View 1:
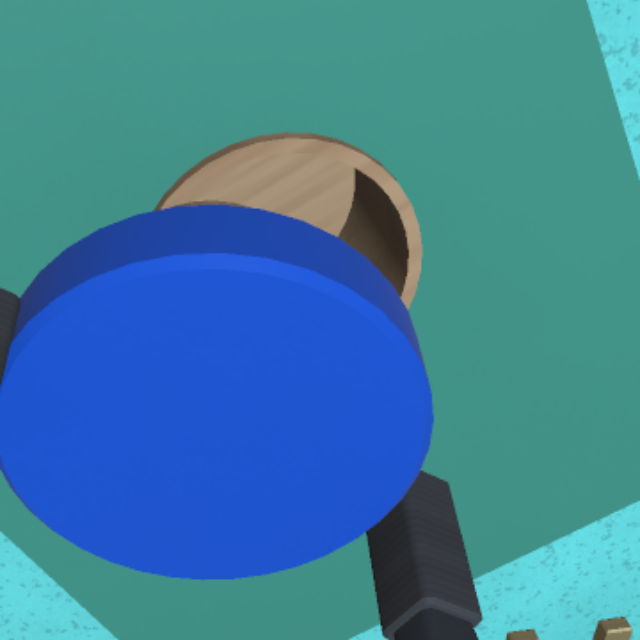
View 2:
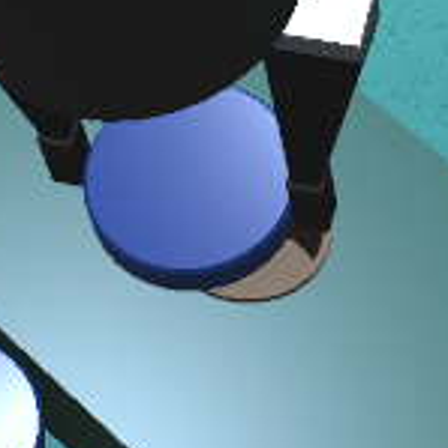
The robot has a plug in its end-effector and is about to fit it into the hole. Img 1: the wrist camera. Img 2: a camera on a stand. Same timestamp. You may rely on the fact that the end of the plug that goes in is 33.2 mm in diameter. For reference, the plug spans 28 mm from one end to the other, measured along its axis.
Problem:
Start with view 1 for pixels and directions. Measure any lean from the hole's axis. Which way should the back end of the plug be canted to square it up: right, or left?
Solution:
It should be canted right.
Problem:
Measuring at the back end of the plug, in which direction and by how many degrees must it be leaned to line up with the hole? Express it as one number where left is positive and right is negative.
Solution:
-9°
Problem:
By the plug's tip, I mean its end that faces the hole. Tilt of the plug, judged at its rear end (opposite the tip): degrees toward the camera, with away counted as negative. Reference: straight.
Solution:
-3°
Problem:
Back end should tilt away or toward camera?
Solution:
toward
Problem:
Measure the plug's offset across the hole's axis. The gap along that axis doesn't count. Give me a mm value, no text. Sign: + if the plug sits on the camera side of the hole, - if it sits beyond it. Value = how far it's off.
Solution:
3.1
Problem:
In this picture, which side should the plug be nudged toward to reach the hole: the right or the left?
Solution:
It should be nudged toward the right.
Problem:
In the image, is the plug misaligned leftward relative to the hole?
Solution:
Yes
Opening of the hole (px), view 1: [280, 280]
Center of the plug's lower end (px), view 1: [210, 293]
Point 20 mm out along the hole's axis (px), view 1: [315, 367]
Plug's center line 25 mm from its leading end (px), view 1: [210, 430]
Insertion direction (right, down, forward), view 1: [-0.13, -0.61, 0.78]
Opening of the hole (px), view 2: [247, 226]
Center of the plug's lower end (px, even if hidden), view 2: [205, 229]
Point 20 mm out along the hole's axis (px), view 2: [247, 176]
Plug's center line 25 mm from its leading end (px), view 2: [191, 179]
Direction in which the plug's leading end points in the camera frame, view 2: [0.14, 0.51, 0.85]
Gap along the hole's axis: 2.4 mm
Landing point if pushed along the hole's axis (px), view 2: [205, 235]
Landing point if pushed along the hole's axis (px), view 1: [207, 284]
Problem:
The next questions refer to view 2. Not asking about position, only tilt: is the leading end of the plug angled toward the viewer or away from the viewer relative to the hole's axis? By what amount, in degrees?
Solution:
Away, 7 degrees
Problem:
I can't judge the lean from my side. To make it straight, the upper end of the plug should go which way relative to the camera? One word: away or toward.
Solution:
away
